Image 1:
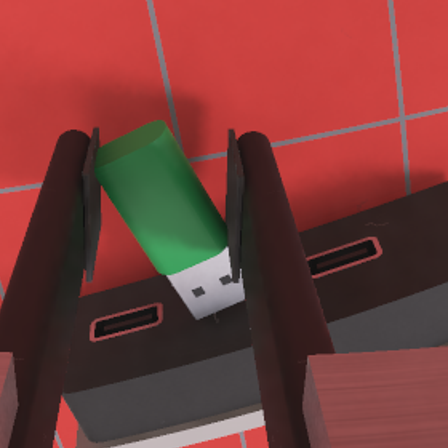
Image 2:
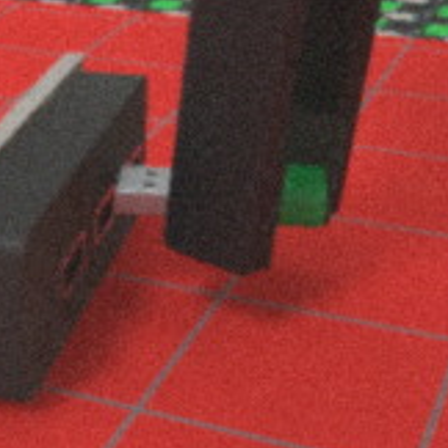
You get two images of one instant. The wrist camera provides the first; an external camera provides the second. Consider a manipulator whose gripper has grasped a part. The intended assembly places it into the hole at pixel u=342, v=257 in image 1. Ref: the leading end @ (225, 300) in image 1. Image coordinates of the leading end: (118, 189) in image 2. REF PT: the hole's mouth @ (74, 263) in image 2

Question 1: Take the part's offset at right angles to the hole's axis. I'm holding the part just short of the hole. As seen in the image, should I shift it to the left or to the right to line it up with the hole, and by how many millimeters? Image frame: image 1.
To the right, 22 mm
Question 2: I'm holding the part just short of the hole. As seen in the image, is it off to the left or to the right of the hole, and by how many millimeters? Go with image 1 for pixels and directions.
To the left, 22 mm
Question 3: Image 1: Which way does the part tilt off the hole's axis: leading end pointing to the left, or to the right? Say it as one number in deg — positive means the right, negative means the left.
9
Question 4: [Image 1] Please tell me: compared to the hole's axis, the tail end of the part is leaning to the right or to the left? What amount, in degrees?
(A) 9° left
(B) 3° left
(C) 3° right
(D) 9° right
A
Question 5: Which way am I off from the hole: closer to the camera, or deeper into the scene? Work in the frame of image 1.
Closer to the camera.
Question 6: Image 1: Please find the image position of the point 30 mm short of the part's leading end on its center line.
(144, 171)
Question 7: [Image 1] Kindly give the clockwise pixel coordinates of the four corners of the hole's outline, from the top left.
(306, 260), (371, 239), (378, 254), (311, 276)
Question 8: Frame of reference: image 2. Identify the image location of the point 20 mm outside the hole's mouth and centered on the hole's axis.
(192, 277)
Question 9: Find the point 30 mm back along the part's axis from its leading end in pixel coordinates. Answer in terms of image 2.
(288, 195)
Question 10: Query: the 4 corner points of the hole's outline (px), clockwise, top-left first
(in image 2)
(84, 234), (83, 261), (63, 294), (63, 266)
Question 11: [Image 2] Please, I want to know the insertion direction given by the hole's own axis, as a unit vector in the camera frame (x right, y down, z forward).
[-0.95, -0.13, 0.29]
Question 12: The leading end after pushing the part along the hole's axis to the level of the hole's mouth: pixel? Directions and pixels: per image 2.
(106, 188)
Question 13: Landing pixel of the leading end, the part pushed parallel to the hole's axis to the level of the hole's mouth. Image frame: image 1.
(229, 309)
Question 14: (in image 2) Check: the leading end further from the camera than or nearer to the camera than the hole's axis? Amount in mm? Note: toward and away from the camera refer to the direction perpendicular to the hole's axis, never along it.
further, 18 mm
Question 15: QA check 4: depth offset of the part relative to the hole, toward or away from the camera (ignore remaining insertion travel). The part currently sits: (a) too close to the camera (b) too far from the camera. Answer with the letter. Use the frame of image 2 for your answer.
b
